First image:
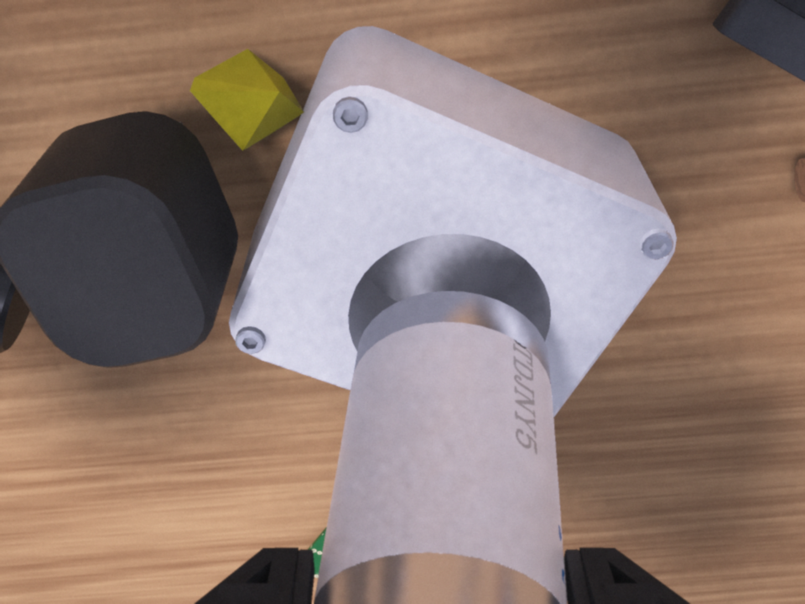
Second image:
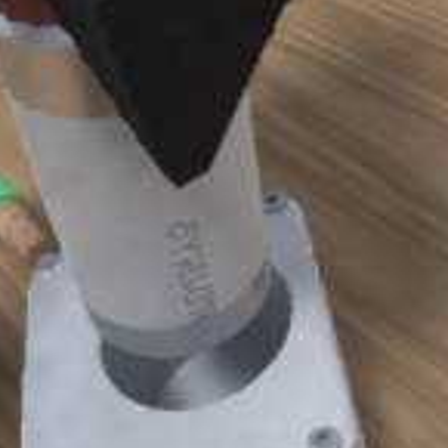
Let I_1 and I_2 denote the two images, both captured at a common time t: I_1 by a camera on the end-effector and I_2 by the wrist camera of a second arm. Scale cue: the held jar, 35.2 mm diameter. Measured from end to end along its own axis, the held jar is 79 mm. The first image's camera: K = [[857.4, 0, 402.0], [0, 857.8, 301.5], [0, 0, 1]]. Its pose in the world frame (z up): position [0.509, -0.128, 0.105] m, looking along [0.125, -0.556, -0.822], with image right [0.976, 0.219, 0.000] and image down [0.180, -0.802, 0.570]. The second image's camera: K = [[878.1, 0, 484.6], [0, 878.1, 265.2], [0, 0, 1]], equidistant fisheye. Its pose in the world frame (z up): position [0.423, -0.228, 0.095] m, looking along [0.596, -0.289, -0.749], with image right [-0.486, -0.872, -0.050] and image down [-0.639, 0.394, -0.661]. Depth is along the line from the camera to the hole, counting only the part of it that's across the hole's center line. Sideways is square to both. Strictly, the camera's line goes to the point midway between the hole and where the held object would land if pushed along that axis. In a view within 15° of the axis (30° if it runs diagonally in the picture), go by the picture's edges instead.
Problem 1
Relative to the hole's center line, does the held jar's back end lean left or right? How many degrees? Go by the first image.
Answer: 5 degrees left
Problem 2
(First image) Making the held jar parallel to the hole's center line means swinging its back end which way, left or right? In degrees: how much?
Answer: 5 degrees right
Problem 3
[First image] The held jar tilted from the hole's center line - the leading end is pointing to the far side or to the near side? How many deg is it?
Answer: 5 degrees to the near side
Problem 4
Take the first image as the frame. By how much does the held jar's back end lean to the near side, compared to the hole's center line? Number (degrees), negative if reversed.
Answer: -5
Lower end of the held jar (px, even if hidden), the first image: [452, 357]
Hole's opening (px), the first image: [449, 321]
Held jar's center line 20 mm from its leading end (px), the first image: [448, 440]
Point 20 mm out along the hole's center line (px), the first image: [454, 388]
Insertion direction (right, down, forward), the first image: [0.00, -0.57, 0.82]
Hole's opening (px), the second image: [193, 323]
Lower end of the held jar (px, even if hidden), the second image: [178, 286]
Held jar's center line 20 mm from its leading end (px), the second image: [157, 207]
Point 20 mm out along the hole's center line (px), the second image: [160, 253]
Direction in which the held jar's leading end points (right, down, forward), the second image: [-0.08, 0.67, 0.74]
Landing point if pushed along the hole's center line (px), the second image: [195, 321]
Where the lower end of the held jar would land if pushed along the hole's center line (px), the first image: [449, 323]
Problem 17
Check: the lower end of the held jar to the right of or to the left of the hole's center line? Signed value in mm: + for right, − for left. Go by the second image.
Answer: 0.4
